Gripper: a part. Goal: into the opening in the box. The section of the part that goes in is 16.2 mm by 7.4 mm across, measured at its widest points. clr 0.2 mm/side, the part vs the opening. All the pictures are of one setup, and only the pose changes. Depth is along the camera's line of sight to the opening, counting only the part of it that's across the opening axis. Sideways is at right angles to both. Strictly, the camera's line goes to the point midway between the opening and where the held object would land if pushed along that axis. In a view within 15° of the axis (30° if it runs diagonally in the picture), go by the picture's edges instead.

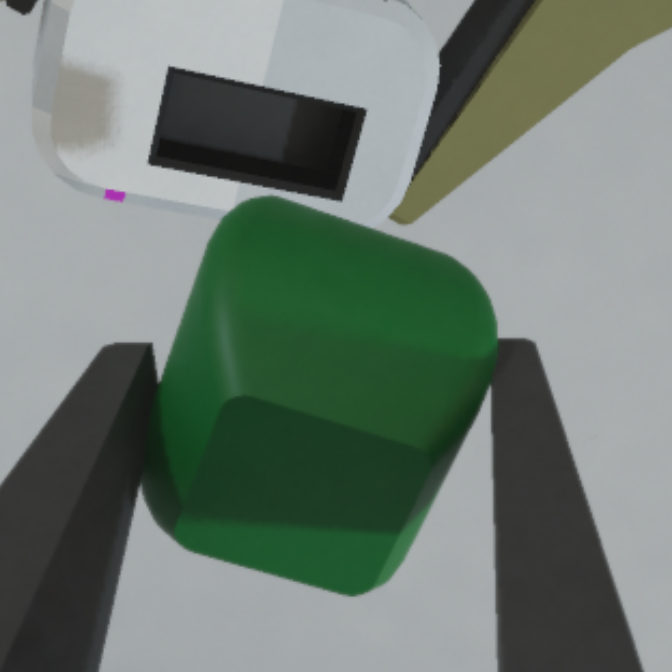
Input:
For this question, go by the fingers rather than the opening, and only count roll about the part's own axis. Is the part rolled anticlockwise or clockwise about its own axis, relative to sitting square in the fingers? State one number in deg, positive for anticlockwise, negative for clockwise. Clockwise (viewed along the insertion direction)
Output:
-22
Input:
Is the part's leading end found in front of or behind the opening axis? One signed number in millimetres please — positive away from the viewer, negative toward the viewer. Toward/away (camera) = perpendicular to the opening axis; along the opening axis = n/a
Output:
+2.4
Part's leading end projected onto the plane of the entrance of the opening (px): (290, 151)

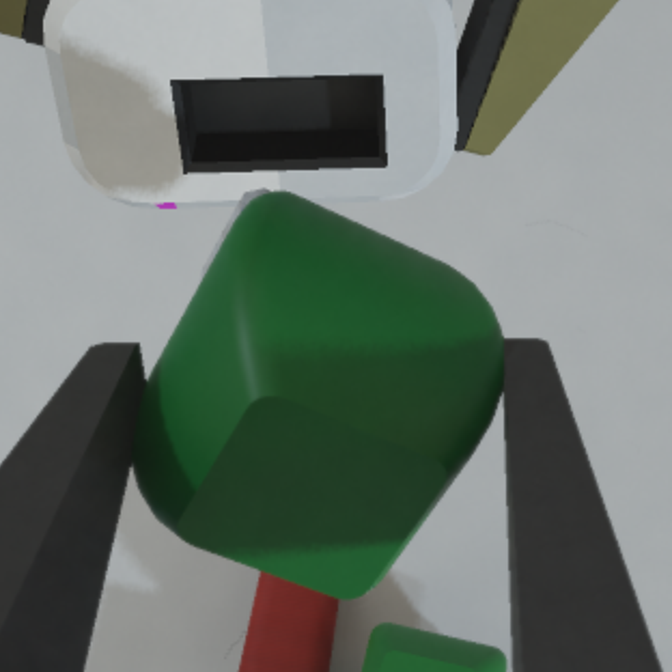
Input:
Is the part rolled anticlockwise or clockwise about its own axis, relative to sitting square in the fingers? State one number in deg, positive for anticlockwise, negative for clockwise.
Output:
-30
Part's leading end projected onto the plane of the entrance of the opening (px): (330, 126)

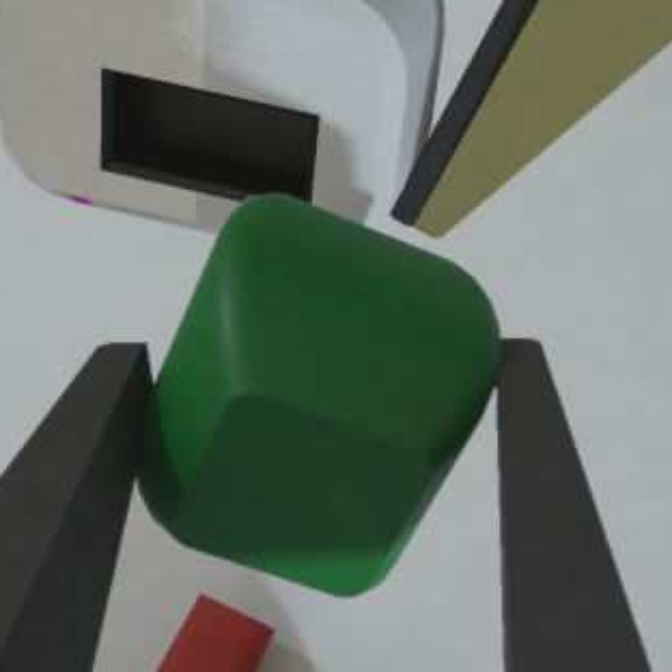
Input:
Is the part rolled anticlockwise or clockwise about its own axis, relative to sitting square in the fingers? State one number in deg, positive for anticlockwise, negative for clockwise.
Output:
-26
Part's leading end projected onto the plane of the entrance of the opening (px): (362, 210)

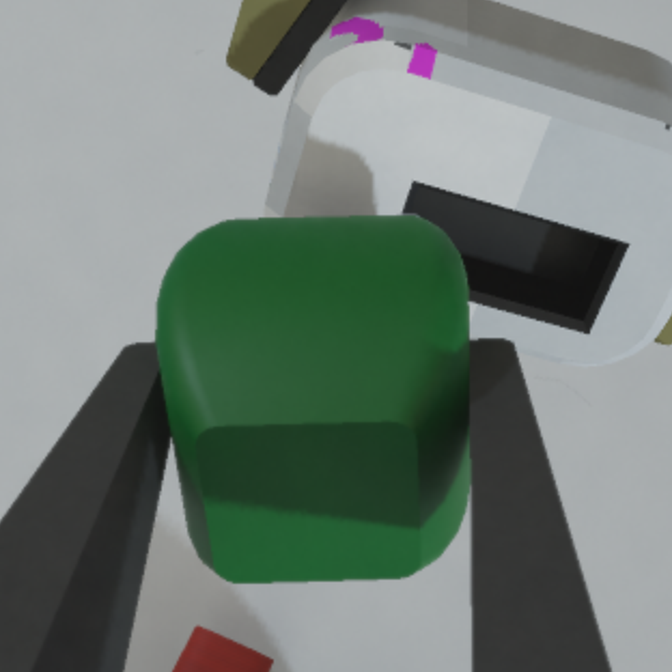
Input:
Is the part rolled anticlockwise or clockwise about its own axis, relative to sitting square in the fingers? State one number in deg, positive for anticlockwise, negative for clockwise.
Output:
0
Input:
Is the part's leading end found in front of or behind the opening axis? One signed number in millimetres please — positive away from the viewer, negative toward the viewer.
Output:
-2.7
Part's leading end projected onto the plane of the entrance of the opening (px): (337, 222)

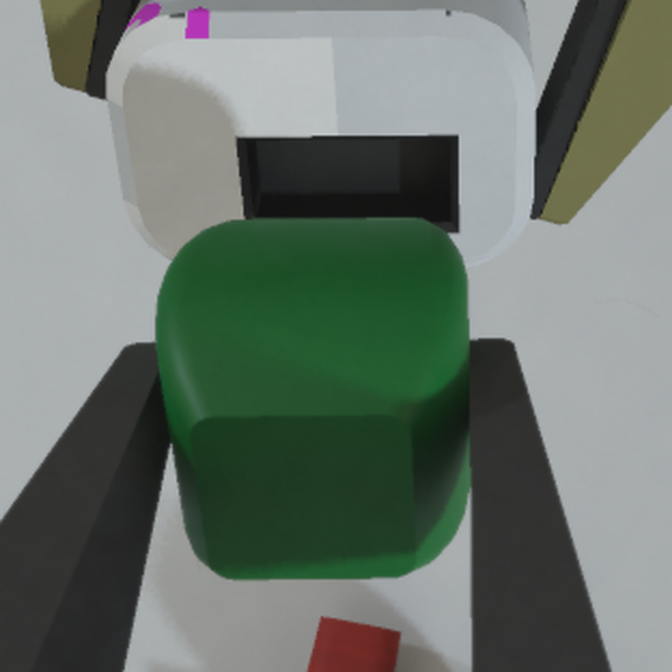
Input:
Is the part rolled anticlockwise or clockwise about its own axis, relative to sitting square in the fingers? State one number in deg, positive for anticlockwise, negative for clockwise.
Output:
0
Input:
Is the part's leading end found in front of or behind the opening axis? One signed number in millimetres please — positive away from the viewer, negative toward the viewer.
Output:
0.0
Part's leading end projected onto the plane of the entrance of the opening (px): (349, 186)

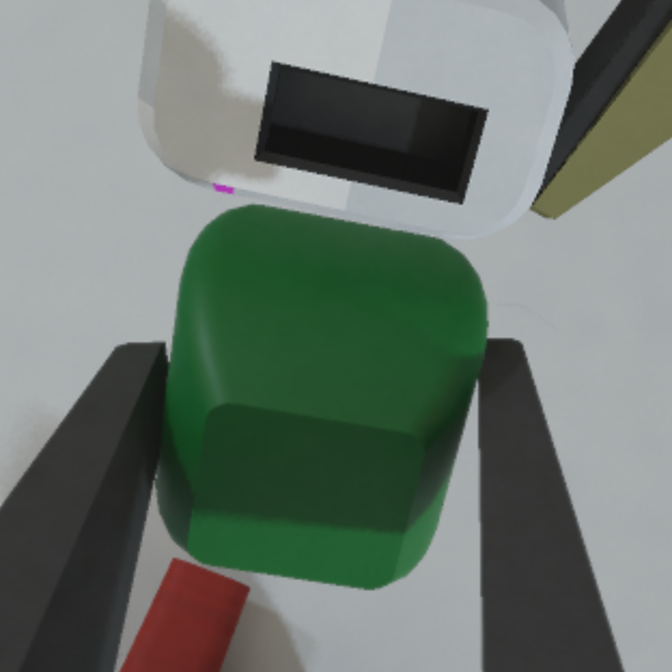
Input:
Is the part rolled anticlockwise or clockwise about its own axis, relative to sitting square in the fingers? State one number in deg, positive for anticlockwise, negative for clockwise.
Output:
-13
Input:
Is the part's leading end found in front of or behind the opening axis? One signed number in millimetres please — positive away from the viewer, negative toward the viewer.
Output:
+3.6
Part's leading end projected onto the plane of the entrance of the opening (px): (349, 171)

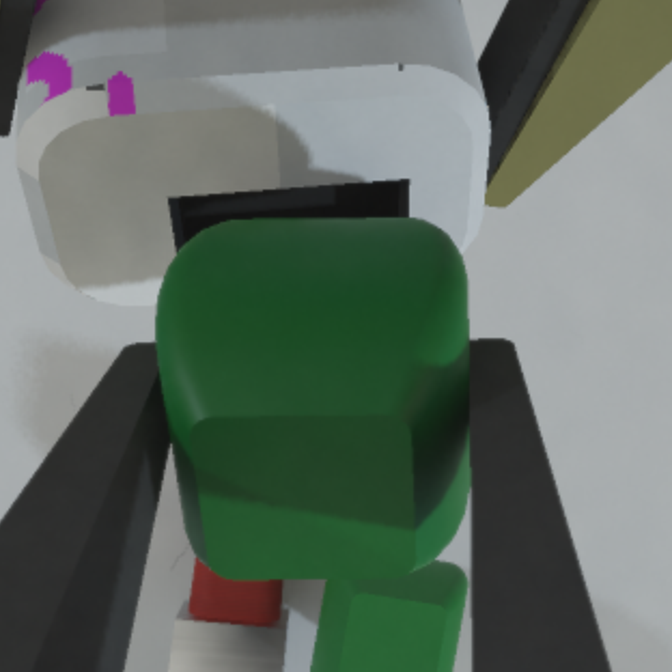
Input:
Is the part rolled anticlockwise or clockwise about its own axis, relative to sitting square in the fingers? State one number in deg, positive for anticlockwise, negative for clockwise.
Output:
0
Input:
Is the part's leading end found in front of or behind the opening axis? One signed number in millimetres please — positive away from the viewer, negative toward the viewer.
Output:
+0.2
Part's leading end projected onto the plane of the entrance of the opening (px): (336, 226)

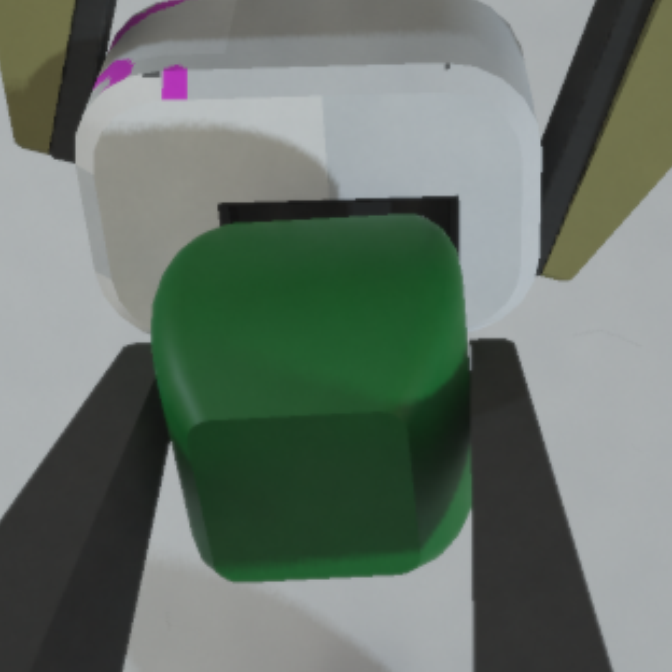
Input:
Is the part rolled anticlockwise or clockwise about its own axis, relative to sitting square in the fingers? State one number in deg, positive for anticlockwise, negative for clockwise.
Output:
+3
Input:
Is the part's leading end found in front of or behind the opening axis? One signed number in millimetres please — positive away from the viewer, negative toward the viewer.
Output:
0.0
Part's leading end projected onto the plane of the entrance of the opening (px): (341, 251)
